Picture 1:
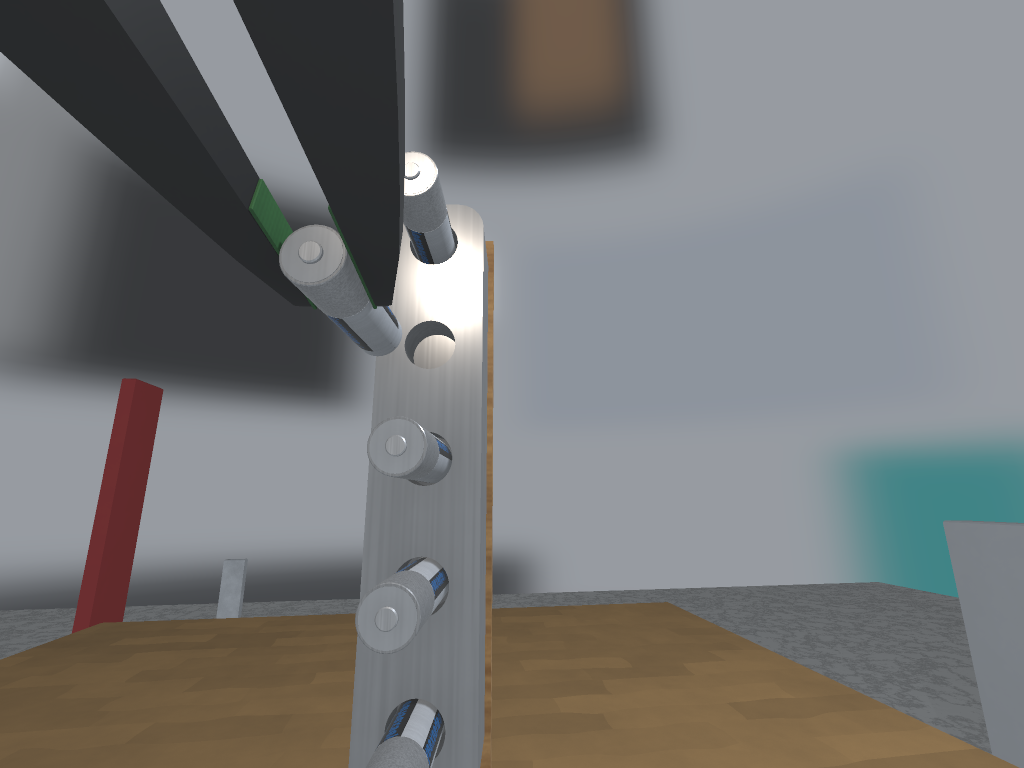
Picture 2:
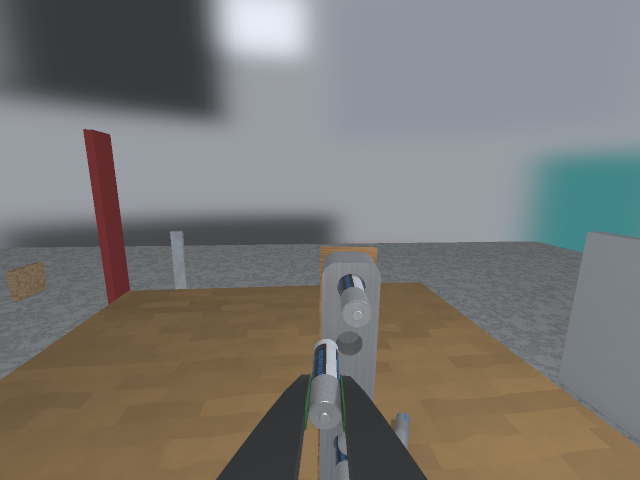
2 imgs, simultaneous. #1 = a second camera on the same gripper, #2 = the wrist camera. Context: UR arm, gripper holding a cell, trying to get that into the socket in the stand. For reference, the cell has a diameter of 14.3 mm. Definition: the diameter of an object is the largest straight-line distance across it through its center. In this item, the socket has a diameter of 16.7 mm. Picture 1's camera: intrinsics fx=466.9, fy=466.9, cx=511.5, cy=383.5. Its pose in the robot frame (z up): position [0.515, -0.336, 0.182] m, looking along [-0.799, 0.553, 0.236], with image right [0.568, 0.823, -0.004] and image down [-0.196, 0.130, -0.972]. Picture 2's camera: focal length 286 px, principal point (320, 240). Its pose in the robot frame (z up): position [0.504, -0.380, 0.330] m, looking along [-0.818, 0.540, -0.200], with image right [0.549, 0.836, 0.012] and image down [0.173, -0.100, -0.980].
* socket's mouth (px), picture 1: (429, 344)
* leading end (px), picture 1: (379, 334)
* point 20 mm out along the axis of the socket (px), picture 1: (417, 322)
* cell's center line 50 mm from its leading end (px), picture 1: (312, 253)
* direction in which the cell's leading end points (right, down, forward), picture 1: [0.01, 0.24, 0.97]
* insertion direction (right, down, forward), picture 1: [0.01, 0.24, 0.97]
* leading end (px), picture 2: (326, 349)
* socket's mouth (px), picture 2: (349, 343)
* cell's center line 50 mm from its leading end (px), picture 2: (325, 416)
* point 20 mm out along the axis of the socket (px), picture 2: (351, 363)
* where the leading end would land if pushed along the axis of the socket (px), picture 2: (326, 342)
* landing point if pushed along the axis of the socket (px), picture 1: (386, 342)

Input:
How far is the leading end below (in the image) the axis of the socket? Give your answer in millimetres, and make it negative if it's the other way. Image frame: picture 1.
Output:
-0.6

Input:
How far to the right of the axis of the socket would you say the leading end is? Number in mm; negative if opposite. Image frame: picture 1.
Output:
-14.3

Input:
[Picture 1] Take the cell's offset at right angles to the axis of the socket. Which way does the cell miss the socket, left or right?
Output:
left

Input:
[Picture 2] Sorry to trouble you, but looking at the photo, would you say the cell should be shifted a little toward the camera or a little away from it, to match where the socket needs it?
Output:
away

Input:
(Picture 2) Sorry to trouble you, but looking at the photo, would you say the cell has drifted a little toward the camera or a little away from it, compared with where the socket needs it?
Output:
toward
